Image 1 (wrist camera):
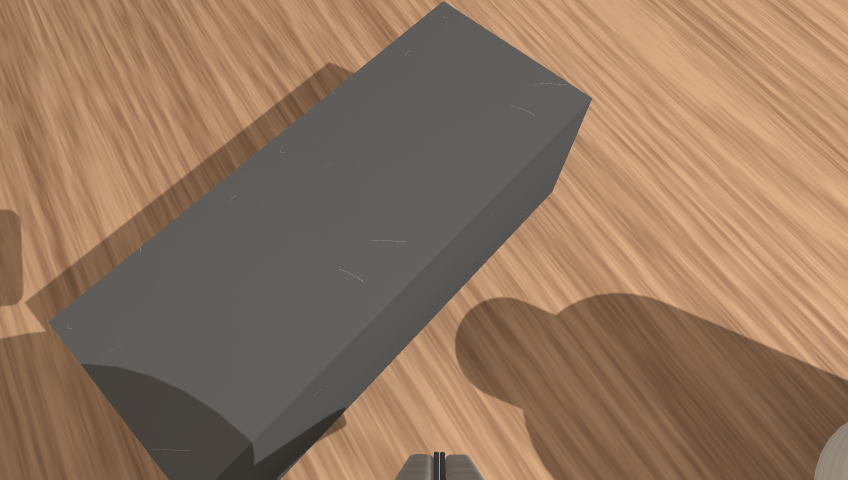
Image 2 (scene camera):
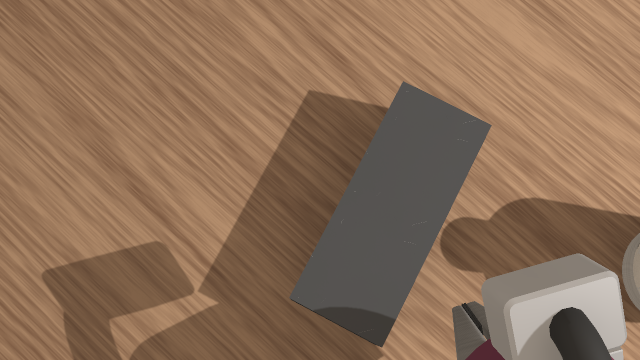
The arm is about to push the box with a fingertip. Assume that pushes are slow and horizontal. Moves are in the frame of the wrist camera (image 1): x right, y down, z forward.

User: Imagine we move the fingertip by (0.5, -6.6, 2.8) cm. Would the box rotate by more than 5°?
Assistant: Yes

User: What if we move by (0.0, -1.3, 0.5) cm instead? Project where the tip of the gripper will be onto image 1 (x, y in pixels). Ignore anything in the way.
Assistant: (438, 398)
